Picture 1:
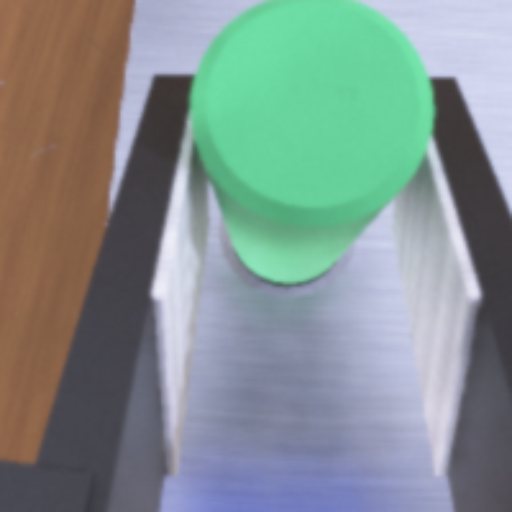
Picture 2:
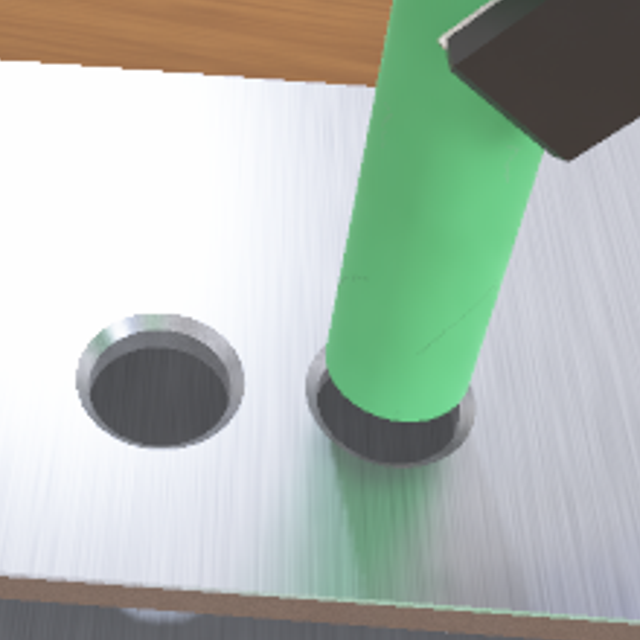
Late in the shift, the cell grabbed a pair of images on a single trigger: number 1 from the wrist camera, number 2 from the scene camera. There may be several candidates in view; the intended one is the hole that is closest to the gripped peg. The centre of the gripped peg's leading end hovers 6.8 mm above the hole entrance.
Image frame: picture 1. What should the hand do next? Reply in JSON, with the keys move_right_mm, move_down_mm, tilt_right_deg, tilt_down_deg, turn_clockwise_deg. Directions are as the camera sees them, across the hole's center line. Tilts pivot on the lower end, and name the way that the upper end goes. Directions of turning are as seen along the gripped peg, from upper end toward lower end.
{"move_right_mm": 0.0, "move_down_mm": 0.1, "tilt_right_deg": 0, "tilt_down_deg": 0, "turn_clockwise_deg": 0}
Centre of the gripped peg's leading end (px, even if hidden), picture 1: (289, 224)
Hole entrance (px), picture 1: (288, 229)
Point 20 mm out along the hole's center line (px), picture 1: (290, 215)
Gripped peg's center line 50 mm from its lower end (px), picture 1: (298, 177)
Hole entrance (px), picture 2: (390, 394)
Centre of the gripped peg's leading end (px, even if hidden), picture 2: (396, 367)
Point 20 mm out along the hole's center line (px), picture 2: (412, 310)
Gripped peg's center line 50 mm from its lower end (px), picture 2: (460, 116)
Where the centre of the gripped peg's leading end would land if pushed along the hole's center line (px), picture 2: (389, 394)
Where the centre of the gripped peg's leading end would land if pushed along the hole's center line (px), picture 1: (288, 228)
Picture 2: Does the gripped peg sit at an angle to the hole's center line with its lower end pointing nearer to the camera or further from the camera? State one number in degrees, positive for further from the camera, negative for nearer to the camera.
0
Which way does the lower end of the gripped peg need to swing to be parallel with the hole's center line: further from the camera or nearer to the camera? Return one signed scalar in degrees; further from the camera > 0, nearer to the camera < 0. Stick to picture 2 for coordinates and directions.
0
